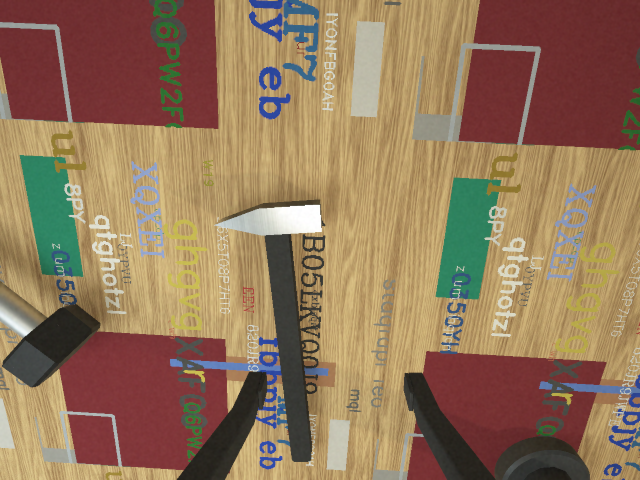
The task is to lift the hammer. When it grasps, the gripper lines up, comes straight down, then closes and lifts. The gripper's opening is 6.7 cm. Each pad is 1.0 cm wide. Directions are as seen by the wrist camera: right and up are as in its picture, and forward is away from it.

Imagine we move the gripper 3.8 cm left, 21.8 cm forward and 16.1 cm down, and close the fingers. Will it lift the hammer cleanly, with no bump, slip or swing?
No
